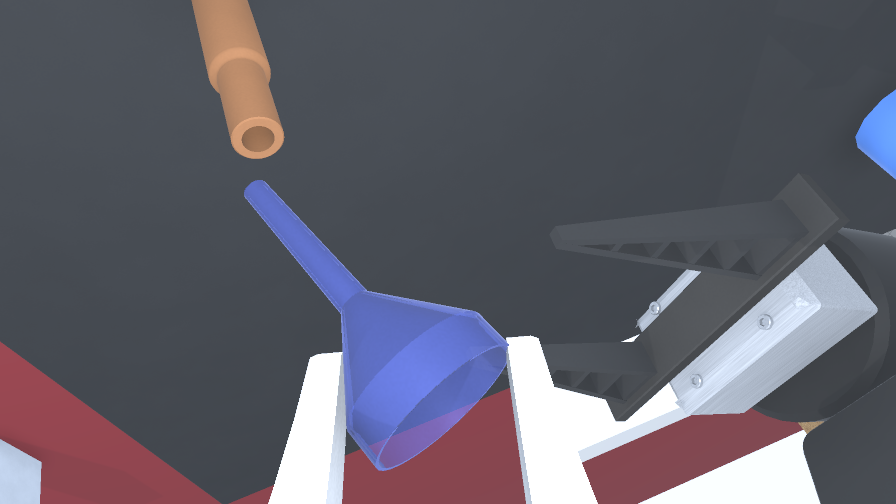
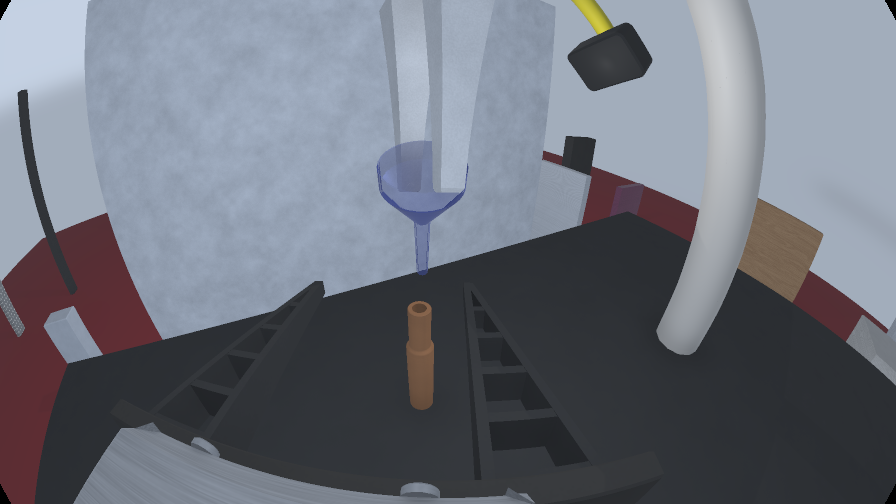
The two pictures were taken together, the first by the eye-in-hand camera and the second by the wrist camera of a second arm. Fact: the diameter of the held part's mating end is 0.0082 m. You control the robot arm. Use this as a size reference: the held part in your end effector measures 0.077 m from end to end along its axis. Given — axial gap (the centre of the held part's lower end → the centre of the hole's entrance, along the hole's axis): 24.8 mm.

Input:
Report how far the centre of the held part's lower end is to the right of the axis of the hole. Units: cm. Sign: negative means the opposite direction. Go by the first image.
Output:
-0.43
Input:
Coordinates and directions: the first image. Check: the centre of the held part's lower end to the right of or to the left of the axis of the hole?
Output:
left
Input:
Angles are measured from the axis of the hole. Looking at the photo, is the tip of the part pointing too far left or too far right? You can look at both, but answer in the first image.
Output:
It's pointing too far left.
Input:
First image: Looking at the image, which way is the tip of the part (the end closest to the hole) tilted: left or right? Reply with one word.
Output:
left
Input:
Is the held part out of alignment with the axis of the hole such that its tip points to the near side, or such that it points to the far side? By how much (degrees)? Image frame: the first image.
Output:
near side, 7°
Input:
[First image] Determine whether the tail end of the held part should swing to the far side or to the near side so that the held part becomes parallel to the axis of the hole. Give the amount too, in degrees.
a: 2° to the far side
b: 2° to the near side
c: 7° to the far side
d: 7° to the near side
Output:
d
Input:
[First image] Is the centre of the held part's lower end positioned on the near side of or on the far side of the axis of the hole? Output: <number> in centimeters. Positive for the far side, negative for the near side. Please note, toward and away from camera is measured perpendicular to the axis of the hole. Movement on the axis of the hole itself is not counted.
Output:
-0.34
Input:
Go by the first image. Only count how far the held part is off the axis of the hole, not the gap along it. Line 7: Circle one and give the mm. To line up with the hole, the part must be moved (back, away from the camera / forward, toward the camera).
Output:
Back, away from the camera, 3.4 mm
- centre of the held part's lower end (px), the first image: [255, 189]
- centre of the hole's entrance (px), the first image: [258, 139]
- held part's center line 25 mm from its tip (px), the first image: [309, 251]
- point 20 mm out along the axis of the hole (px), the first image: [270, 183]
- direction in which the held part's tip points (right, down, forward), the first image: [-0.65, -0.65, 0.39]
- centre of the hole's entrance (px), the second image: [419, 308]
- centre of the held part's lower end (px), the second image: [422, 270]
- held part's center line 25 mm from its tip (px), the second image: [422, 243]
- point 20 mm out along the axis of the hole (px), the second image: [419, 282]
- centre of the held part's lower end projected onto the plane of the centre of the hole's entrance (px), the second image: [422, 303]
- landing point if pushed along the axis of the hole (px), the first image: [240, 133]
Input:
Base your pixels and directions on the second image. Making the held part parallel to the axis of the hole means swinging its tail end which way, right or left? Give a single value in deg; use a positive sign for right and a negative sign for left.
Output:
0
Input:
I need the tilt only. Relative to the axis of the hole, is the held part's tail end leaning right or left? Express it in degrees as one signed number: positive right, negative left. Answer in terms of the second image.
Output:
0
